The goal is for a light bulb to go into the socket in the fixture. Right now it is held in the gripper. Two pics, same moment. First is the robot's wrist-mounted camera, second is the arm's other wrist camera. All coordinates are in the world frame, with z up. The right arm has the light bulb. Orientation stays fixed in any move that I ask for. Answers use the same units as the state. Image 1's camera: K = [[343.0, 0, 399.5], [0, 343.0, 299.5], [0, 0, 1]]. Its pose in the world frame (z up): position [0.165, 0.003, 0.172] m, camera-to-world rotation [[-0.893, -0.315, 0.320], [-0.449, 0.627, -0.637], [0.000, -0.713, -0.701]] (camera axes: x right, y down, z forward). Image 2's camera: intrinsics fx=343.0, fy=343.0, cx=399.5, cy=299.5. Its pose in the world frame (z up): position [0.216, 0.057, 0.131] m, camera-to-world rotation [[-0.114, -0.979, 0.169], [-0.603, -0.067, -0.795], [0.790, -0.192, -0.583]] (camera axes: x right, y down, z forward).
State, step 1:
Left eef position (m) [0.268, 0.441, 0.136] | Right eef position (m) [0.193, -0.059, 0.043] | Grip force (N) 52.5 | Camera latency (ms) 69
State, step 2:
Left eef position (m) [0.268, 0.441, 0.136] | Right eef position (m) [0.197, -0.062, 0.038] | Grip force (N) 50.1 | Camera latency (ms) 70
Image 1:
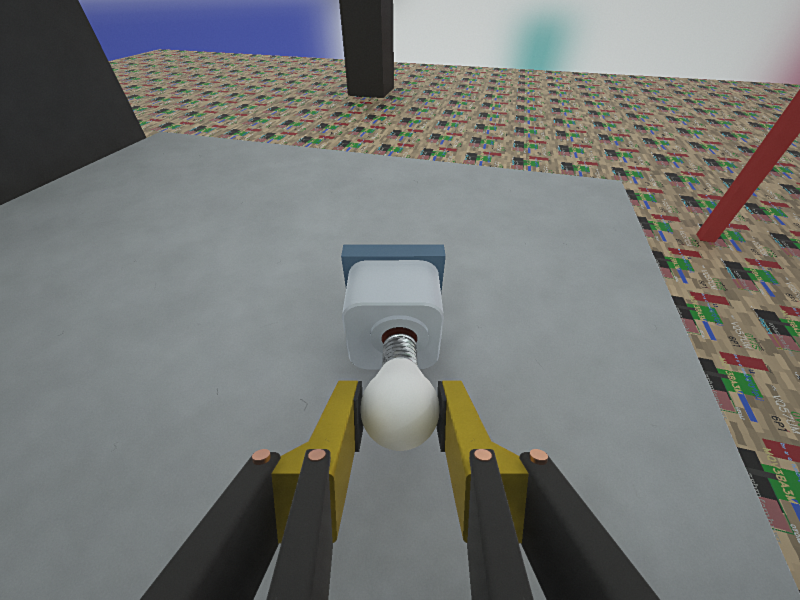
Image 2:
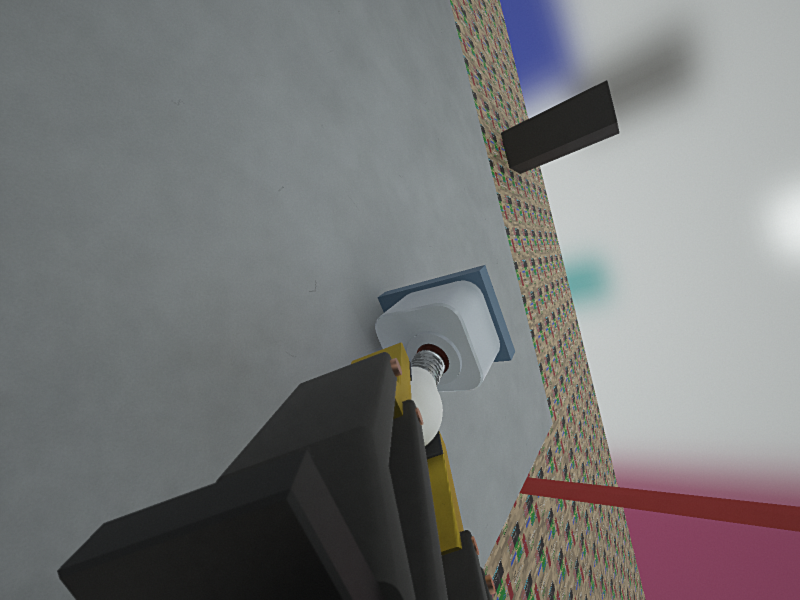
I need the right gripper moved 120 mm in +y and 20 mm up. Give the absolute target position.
[0.197, 0.058, 0.058]
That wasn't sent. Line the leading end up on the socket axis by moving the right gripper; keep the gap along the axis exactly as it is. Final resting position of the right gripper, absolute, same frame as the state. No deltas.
[0.197, -0.062, 0.038]
